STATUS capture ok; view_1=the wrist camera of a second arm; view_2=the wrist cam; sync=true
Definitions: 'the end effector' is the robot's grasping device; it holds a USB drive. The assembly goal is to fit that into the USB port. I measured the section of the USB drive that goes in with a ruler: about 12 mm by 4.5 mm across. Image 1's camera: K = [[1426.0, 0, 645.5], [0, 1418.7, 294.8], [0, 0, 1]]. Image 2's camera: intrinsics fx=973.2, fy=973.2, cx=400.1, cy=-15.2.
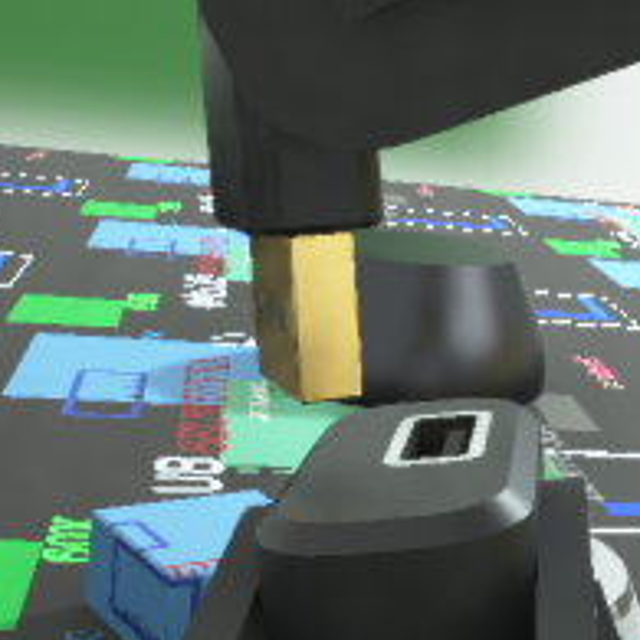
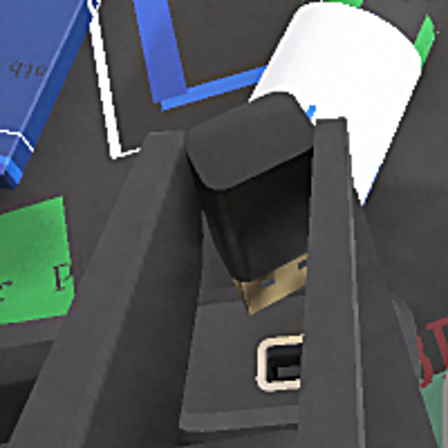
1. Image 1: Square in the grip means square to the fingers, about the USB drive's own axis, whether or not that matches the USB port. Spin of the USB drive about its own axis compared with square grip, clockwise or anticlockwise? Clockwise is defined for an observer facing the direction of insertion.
Anticlockwise
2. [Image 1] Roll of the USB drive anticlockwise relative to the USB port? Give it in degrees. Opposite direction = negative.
25.7
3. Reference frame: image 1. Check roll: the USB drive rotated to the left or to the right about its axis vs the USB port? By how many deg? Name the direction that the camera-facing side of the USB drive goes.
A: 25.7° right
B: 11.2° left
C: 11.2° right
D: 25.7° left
A
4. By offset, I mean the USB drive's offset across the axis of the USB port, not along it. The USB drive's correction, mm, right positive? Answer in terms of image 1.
9.2 mm
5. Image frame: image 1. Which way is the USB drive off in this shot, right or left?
It's off to the left.
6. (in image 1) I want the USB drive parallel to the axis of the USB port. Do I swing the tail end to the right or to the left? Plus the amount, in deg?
Left, 2.4°
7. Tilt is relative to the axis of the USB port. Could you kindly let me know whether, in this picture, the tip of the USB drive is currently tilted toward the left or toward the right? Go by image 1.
The tip is tilted toward the left.
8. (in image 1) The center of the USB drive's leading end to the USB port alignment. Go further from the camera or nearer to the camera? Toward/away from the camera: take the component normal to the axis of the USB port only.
Further
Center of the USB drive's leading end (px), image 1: (309, 386)
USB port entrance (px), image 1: (440, 436)
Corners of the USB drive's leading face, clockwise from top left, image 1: (258, 375), (316, 368), (363, 397), (300, 406)
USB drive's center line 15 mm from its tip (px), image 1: (294, 183)
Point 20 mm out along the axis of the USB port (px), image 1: (414, 178)
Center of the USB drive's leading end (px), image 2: (283, 280)
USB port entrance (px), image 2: (313, 360)
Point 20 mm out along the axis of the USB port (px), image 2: (297, 280)
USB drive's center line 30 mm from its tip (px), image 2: (253, 151)
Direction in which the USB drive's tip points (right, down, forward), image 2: [0.03, 0.71, 0.71]
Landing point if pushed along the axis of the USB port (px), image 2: (288, 301)
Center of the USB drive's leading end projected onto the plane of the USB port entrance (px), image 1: (317, 458)
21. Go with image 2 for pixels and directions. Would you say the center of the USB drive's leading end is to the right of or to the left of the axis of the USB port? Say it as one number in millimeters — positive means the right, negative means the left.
-1.7
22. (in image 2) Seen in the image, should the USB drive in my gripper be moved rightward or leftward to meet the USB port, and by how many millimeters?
Rightward, 1.7 mm
